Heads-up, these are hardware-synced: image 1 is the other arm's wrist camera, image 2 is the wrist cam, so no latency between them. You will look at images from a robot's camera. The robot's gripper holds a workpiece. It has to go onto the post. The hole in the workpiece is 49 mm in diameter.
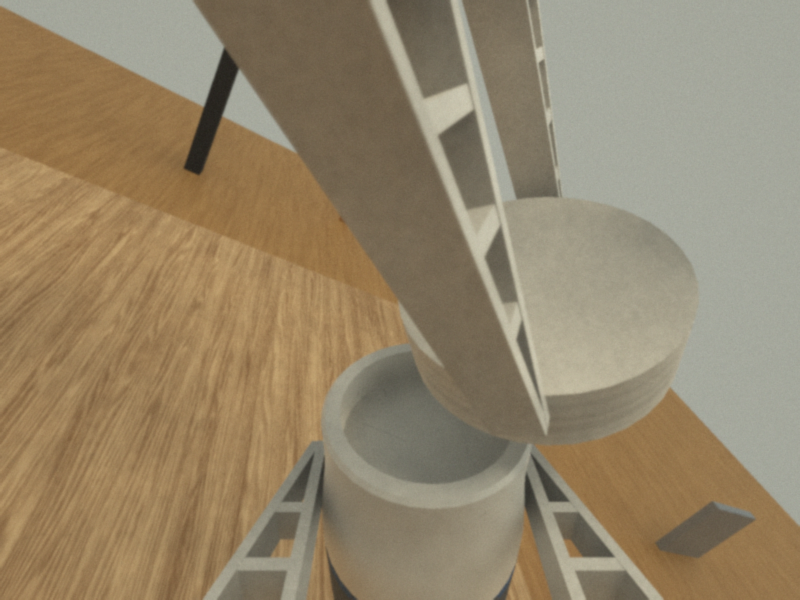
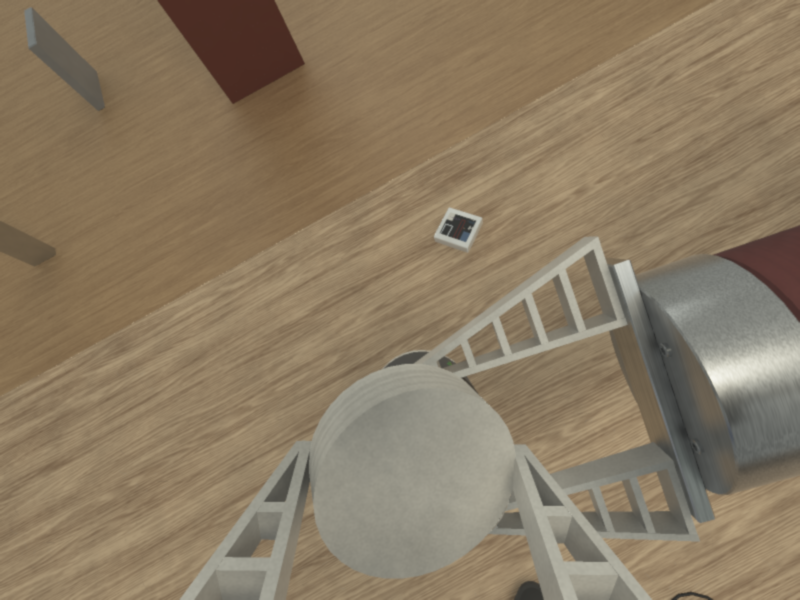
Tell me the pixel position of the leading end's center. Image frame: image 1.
(534, 329)

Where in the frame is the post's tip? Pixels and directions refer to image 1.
(426, 406)

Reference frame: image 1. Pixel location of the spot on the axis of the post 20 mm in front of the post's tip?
(430, 336)

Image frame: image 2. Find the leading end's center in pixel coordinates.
(403, 451)

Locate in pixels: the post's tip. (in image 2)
(440, 485)

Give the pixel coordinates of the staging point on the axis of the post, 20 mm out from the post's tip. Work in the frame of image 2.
(448, 521)

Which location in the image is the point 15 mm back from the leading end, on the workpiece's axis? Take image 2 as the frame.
(420, 485)

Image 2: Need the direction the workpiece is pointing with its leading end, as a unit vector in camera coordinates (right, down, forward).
[-0.26, -0.21, 0.94]

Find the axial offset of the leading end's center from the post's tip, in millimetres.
18.0 mm

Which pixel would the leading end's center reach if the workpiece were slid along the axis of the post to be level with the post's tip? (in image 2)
(401, 427)

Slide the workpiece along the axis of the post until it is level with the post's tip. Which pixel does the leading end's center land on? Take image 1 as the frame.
(521, 389)

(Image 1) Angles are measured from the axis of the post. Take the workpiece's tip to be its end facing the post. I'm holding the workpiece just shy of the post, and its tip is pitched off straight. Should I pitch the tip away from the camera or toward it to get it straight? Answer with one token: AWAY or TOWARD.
TOWARD

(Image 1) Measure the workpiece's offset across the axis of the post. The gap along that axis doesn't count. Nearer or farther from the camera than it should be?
farther

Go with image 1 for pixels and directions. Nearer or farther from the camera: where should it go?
nearer

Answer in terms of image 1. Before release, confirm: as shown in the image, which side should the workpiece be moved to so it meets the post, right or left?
Left

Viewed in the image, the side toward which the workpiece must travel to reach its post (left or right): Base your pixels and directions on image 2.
Right

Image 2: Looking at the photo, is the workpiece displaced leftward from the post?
Yes
